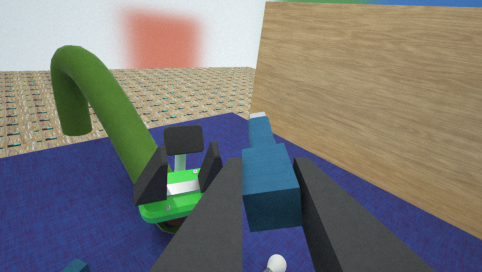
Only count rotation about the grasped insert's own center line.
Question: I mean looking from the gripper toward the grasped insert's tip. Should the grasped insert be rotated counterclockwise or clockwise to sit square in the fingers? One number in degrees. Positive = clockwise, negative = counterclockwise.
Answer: +10
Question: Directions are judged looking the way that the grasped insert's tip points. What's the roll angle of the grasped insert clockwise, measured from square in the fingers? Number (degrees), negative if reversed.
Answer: -10
